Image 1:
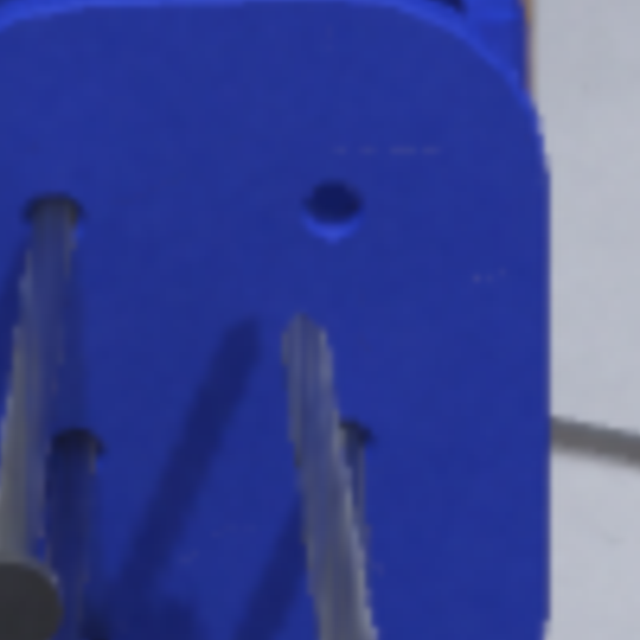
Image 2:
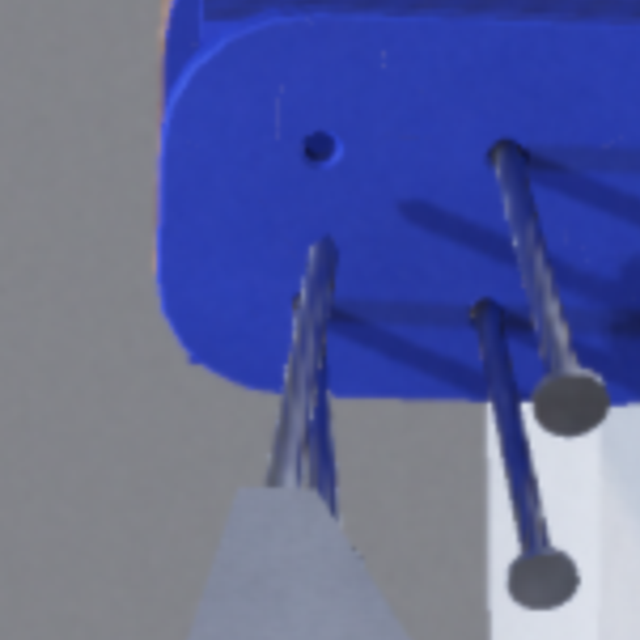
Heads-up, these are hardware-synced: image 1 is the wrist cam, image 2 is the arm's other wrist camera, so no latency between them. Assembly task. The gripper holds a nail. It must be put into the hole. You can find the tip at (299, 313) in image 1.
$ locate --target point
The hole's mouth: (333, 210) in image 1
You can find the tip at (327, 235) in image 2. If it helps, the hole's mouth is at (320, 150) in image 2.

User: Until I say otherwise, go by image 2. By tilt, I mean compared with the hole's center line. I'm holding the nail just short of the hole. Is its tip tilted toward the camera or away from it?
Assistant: Away from the camera.
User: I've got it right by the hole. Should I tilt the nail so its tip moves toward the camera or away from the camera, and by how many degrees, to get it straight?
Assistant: Tip toward the camera, 4°
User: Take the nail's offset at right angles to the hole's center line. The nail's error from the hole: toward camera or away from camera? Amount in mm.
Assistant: Away from camera, 2.1 mm.
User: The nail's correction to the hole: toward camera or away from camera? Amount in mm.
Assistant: Toward camera, 2.1 mm.
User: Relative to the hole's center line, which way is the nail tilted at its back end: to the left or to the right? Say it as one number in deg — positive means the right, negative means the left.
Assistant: -7
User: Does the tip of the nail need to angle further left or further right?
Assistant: Further left
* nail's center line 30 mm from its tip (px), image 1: (333, 552)
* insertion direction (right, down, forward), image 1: [-0.01, -0.53, 0.85]
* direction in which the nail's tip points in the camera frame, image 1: [-0.06, -0.42, 0.91]
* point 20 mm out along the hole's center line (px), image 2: (331, 261)
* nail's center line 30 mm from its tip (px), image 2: (295, 412)
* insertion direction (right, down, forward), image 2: [-0.01, -0.53, 0.85]
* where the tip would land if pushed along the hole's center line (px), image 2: (321, 170)
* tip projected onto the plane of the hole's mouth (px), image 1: (298, 214)
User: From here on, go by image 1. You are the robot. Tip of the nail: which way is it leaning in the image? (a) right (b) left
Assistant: b
